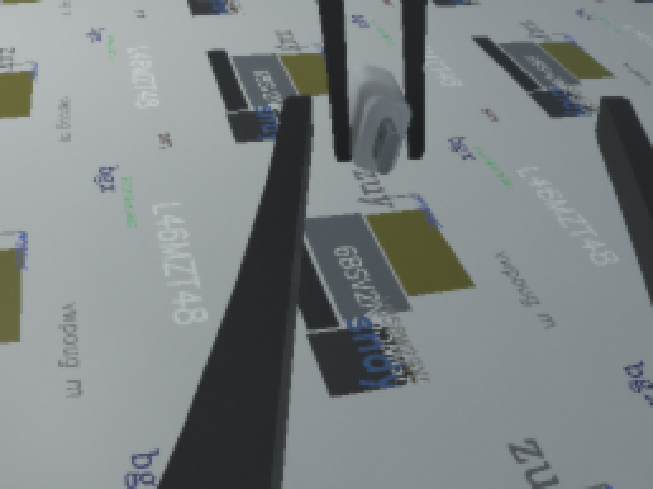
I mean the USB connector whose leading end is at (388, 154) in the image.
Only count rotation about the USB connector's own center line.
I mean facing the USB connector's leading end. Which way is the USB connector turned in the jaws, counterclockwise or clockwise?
clockwise
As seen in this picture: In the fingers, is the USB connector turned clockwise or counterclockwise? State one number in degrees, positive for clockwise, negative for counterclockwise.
18
